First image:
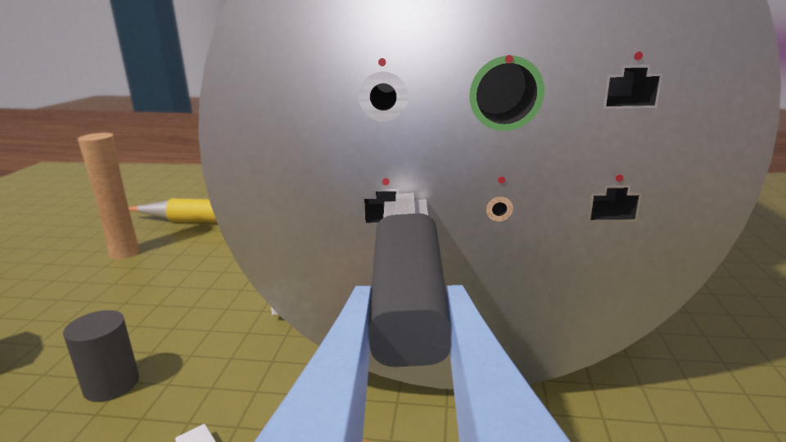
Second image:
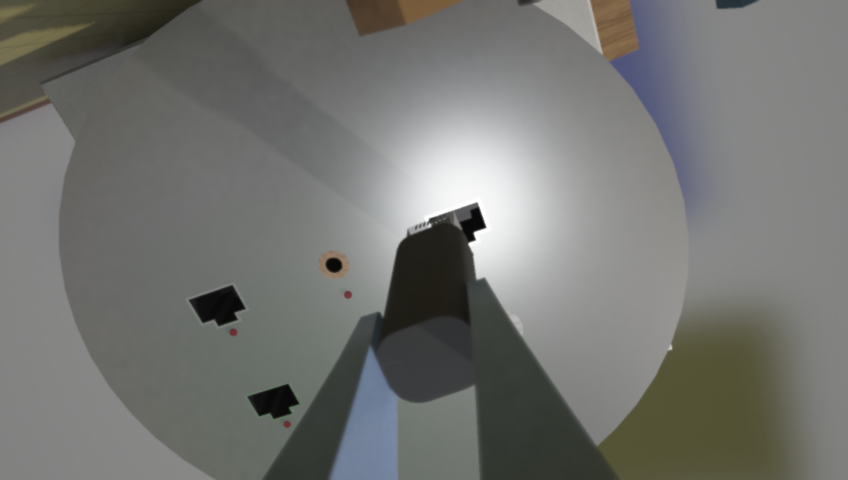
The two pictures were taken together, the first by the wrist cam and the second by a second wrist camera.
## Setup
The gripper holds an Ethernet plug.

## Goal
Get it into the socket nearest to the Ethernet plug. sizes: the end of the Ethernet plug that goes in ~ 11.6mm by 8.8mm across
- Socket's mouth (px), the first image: (386,210)
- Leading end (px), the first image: (406,210)
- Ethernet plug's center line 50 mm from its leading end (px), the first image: (409,320)
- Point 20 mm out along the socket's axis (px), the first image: (384,240)
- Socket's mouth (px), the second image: (457,223)
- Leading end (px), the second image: (435,231)
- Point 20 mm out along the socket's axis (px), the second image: (462,260)
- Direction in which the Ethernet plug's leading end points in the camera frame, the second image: [0.03, -0.36, 0.93]
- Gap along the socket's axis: 0.4 mm
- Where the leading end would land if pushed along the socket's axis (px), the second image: (435,230)
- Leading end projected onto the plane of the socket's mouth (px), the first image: (406,210)
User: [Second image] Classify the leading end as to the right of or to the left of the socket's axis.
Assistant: Left
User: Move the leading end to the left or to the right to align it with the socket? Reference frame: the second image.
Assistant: Right
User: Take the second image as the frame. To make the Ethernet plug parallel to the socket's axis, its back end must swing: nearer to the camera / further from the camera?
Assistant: Further
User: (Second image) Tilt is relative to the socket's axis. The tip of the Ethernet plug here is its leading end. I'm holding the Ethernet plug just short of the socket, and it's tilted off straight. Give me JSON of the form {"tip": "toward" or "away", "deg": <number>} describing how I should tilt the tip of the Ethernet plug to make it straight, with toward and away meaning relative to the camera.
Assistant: {"tip": "toward", "deg": 3}
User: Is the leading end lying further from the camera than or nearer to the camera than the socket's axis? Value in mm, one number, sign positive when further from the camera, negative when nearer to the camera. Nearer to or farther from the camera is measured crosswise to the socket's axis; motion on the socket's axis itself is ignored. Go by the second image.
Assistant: 1.4
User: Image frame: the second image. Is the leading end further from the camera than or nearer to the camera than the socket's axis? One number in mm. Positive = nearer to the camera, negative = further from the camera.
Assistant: -1.4
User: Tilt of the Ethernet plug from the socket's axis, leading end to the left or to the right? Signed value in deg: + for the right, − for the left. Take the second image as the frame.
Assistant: 1
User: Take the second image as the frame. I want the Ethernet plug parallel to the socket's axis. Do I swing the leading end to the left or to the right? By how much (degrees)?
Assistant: Left, 1°
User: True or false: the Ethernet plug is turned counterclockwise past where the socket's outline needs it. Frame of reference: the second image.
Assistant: True
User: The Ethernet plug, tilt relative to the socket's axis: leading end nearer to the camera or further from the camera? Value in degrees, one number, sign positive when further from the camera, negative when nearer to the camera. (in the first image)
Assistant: -3
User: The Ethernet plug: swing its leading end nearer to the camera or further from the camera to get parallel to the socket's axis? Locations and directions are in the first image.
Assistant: Further
